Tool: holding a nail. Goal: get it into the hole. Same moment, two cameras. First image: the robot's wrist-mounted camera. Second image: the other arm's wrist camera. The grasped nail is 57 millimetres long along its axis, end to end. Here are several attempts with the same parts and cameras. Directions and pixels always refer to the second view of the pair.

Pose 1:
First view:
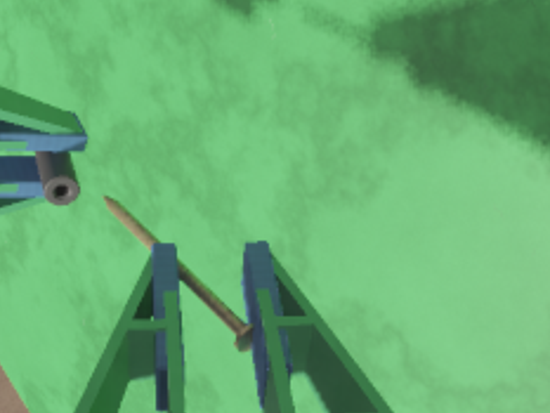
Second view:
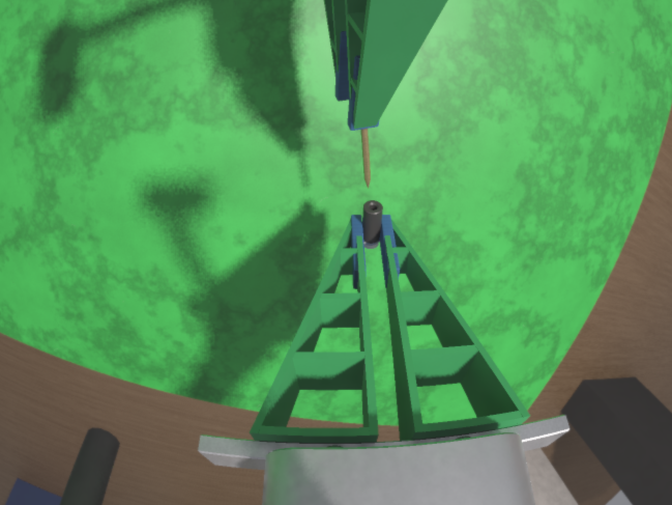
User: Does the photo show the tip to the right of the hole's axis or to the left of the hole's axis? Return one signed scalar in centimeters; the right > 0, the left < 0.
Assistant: -0.29
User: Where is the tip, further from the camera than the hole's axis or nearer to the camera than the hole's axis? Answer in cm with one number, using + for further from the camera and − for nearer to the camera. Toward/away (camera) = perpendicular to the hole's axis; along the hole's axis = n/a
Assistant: +0.91
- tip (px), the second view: [368, 187]
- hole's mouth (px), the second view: [373, 206]

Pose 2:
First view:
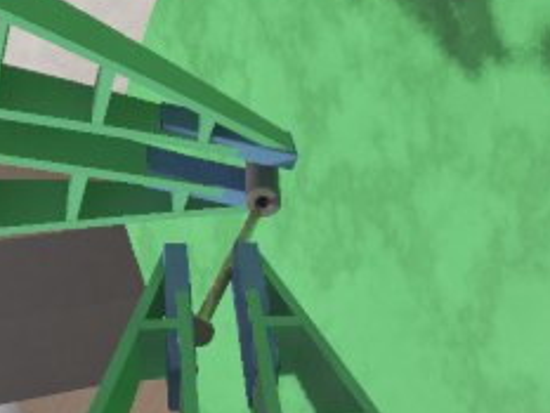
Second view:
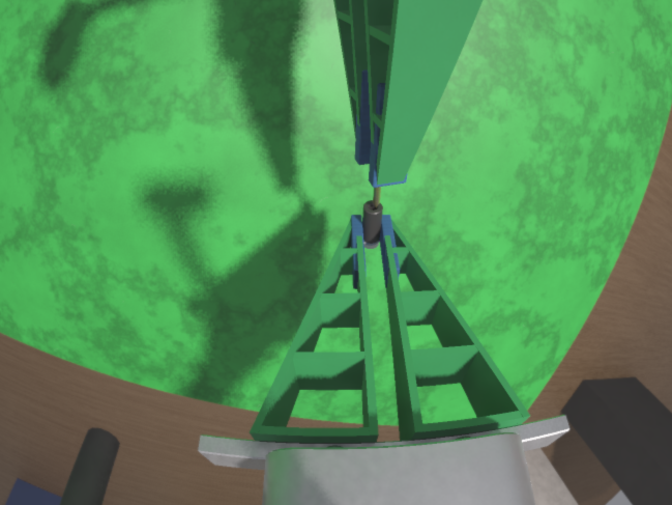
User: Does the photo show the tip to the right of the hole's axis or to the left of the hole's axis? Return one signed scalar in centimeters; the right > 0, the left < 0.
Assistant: +0.12
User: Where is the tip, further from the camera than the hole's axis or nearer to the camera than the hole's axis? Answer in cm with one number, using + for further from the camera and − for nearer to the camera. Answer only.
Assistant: -0.06
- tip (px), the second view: [375, 207]
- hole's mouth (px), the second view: [373, 206]
